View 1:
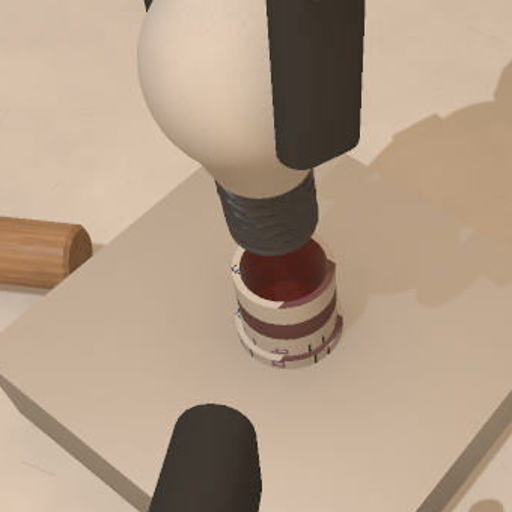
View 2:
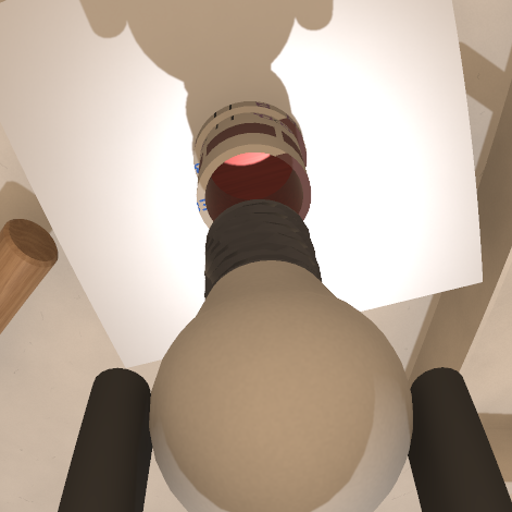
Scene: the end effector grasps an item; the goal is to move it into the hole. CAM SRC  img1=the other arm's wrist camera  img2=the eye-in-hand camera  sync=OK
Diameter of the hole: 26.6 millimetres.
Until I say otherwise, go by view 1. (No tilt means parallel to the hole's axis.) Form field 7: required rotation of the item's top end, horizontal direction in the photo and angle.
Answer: Right, 2°

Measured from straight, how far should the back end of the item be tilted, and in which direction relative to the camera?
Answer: 3°, away from the camera

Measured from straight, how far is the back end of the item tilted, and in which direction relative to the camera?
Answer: 3°, toward the camera

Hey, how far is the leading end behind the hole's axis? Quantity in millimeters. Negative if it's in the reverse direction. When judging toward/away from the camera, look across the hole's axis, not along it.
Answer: -0.6
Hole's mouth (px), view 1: (283, 265)
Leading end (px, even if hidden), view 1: (273, 220)
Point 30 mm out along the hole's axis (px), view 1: (275, 198)
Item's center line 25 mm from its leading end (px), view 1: (262, 159)
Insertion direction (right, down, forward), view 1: [-0.03, 0.51, 0.86]
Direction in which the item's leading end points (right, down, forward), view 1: [0.00, 0.46, 0.89]
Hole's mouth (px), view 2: (254, 197)
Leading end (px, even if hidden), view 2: (257, 243)
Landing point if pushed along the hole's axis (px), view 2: (253, 202)
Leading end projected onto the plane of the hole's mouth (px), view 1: (279, 267)

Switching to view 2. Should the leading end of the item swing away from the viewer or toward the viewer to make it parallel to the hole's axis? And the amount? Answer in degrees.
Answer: 3° away

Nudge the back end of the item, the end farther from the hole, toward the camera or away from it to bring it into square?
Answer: Toward the camera

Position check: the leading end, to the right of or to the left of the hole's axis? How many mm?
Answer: 0.3 mm left

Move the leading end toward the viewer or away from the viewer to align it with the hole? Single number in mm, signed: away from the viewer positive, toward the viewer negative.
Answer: -1.5

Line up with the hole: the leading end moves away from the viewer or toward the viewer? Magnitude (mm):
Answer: 1.5 mm toward
